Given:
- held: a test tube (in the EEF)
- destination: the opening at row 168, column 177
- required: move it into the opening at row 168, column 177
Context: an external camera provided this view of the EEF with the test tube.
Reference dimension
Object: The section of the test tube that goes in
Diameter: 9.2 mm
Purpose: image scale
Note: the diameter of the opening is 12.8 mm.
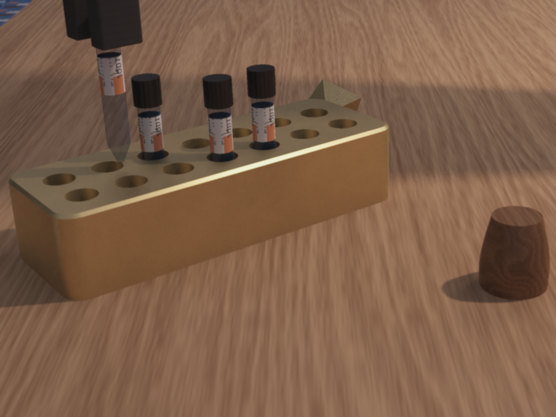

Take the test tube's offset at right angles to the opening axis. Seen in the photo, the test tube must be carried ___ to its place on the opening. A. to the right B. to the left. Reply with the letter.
A
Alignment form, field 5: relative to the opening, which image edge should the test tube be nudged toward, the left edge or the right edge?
Right edge
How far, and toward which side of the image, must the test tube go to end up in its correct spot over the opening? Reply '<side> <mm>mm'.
right 22mm
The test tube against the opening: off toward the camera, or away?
away
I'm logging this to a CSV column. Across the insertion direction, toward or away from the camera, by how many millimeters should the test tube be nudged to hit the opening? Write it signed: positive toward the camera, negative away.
5
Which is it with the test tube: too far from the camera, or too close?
Too far from the camera, 5 mm.
